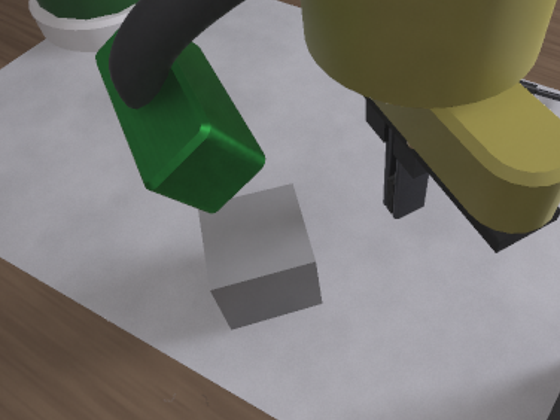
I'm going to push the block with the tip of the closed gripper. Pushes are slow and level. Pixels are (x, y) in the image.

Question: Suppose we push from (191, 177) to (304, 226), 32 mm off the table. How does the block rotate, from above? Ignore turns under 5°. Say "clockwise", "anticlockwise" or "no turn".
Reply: clockwise
